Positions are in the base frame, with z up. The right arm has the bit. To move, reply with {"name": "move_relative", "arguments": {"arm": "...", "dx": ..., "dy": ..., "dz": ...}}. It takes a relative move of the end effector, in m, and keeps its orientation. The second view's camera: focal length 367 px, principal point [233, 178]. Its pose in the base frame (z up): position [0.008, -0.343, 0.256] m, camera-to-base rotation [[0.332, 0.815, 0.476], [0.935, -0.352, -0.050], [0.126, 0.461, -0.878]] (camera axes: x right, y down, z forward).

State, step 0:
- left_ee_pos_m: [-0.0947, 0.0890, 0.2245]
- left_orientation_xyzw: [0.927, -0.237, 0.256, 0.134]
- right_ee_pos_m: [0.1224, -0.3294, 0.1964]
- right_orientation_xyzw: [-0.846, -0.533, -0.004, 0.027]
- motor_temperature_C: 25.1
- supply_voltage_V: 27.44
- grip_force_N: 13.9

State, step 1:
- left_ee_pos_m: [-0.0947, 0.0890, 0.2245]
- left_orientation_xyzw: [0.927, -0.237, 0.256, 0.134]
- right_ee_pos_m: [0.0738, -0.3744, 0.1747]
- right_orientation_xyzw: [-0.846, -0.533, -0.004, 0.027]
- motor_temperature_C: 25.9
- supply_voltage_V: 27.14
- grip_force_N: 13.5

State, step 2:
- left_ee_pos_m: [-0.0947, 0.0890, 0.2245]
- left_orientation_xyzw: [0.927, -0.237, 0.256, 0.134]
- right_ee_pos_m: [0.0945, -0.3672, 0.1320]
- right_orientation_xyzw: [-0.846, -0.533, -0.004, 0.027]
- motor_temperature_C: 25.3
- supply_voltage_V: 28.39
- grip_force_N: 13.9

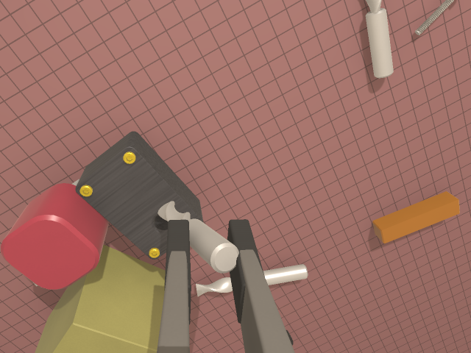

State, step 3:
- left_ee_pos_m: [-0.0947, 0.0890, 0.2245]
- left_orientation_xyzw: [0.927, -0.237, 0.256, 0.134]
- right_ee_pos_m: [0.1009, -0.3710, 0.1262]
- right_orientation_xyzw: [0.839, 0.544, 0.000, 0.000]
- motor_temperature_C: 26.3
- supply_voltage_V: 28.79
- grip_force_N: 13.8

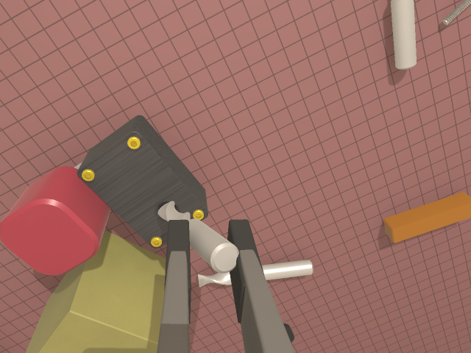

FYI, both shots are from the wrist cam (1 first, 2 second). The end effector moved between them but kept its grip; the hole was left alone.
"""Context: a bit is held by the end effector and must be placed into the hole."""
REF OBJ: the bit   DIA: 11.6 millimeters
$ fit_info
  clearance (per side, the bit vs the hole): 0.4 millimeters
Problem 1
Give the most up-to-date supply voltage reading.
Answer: 28.79 V
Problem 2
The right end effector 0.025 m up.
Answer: {"name": "move_relative", "arguments": {"arm": "right", "dx": 0.0000, "dy": 0.0000, "dz": 0.0250}}
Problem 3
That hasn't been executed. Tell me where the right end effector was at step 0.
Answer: [0.1224, -0.3294, 0.1964]
